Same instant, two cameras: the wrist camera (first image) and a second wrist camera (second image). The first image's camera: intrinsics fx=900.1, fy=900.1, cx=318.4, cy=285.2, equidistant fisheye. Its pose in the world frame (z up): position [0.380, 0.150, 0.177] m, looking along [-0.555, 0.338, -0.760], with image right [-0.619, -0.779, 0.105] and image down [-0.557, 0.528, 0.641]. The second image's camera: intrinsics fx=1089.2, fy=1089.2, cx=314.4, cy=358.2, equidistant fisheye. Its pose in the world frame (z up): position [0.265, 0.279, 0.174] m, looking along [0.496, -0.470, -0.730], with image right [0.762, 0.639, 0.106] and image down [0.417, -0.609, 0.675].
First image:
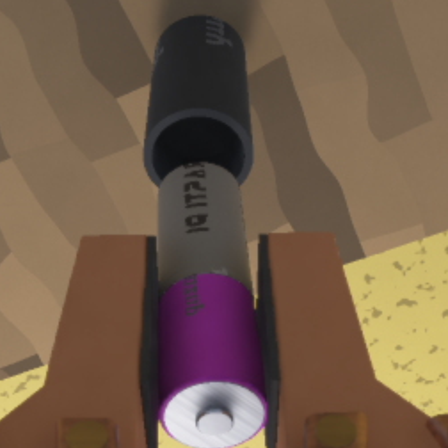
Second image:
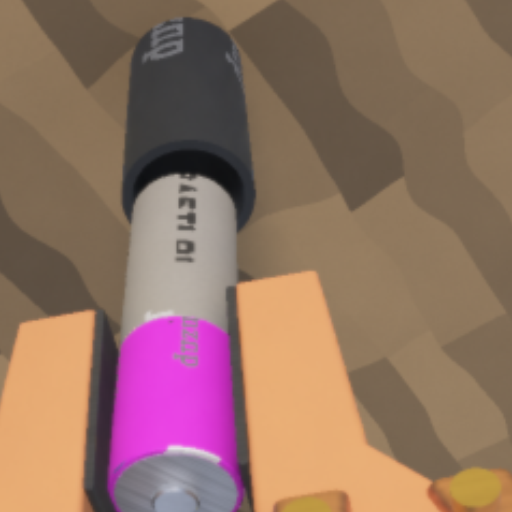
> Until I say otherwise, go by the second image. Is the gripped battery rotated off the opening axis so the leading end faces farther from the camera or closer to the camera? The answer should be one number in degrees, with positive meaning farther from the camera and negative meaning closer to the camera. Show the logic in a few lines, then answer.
If it were straight, the gripped battery would be seen about 35° from end-on
It's seen about 35° from end-on
Its rear end leans 35 - 35 = 0°
So: 0

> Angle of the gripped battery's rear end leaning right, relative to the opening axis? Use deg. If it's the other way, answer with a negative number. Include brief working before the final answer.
Leading end at [184, 215]
50 mm back along its center line: [175, 495]
If it were straight, that would be at [192, 493]
The difference has a component of 16.8 px left
At about 9.6 px/mm, that's 16.8 / 9.6 = 1.8 mm
Its rear end leans asin(1.8 / 50) = 2° that way, so its leading end points right
So: -2

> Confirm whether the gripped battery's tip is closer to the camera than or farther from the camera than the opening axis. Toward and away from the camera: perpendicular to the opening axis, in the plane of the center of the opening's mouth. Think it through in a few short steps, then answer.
The second image: leading end at [184, 215], opening at [188, 197]
The first image: leading end at [199, 196], opening at [198, 157]
Let g be the gap along the axis, d the offset away from the second image's camera, and s the offset to the right in the second image
s ≈ -0.7 mm
In the second image it looks 2.5 mm out along the axis: 0.56 g + 0.83 d = 2.5
In the first image it looks 6.8 mm out along the axis: 0.53 g - 0.84 d - 0.14 s = 6.8
Solving: g = 8.4 mm, d = -2.7 mm
So: closer
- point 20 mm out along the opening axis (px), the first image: [197, 223]
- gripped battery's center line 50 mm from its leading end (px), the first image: [214, 416]
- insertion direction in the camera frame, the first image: [-0.10, -0.64, 0.76]
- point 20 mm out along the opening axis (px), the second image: [190, 282]
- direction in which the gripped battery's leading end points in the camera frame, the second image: [-0.07, -0.68, 0.73]
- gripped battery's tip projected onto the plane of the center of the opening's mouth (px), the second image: [183, 182]
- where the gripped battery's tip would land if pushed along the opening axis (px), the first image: [199, 170]
